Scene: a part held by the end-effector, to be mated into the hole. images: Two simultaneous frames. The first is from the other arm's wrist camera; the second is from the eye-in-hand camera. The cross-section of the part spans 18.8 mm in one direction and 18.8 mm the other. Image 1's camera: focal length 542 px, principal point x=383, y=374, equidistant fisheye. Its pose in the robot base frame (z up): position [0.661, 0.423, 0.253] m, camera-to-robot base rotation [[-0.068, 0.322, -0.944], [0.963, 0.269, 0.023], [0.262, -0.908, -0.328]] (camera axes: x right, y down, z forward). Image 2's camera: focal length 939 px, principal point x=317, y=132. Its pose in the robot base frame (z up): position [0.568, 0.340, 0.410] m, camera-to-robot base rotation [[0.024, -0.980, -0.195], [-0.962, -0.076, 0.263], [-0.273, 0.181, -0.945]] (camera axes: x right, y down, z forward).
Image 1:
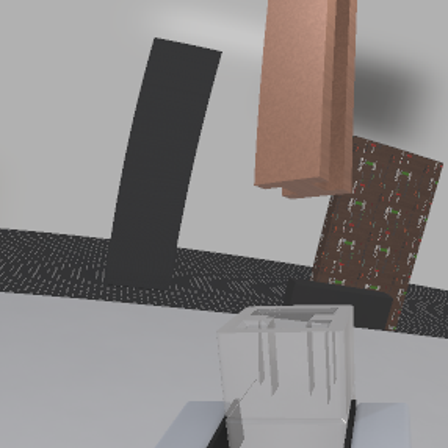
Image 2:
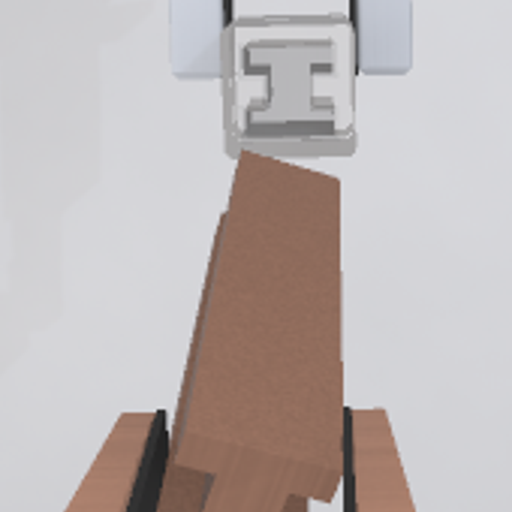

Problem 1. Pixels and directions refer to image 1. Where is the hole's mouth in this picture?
x=289, y=317
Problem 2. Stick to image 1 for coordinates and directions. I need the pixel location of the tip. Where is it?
x=303, y=188
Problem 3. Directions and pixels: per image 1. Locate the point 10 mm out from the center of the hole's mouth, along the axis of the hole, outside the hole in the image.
x=287, y=276
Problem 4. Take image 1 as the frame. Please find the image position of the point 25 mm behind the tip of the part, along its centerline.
x=307, y=102
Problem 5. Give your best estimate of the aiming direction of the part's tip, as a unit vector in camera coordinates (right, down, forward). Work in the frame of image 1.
[-0.01, 0.99, 0.10]
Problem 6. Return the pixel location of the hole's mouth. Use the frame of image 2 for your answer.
x=288, y=92
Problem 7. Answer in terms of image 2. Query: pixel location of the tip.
x=276, y=206
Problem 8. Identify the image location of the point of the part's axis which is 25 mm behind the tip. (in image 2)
x=268, y=280
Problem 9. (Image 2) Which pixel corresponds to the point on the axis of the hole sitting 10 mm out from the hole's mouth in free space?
x=287, y=100
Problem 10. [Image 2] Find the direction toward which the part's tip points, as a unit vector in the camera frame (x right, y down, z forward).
[0.01, -0.41, 0.91]
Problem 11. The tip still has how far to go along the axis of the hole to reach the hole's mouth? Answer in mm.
31.0 mm
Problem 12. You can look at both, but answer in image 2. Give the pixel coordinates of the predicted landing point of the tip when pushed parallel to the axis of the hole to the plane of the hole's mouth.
x=283, y=168
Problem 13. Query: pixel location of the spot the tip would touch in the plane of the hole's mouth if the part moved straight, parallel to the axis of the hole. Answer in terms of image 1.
x=307, y=303
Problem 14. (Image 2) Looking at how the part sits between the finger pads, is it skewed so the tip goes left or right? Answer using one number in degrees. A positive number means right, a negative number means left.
0.7
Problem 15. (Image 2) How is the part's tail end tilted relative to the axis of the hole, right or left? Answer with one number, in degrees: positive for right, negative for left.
-0.5
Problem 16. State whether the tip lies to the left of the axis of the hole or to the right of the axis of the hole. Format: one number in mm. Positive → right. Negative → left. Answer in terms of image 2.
-1.4
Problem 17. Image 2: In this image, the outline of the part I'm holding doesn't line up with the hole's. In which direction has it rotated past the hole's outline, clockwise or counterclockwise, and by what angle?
Clockwise, 19.4°.
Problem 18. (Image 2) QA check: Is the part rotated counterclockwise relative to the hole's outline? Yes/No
No
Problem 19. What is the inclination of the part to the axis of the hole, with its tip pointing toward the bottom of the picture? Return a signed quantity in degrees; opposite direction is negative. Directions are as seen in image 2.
-13.1
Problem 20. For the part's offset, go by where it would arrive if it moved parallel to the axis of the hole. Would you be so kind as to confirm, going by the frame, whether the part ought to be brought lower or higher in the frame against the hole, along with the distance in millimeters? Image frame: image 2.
Higher, 16.8 mm
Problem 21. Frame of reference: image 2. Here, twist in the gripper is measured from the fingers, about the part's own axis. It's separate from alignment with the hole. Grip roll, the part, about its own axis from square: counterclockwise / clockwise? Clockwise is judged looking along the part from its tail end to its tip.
clockwise
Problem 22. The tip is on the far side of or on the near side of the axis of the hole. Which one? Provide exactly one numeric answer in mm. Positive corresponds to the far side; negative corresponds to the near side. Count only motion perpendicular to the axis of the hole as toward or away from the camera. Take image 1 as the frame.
16.2
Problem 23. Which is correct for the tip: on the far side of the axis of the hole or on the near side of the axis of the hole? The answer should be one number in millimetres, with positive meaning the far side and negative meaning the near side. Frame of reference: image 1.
16.2
